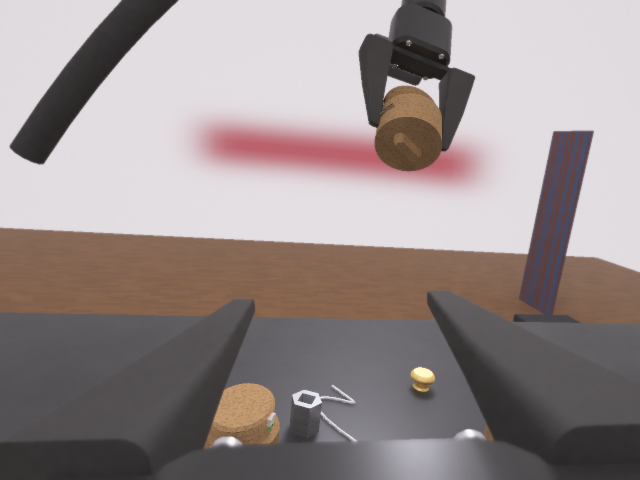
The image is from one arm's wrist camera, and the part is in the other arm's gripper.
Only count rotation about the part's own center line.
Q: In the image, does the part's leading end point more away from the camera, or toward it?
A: Toward

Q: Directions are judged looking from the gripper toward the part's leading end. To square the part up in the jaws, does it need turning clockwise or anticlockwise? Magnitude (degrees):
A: Clockwise, 24°

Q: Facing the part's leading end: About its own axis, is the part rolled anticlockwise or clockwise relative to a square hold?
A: Clockwise

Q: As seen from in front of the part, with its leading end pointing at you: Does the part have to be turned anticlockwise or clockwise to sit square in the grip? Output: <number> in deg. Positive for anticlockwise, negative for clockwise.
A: 24
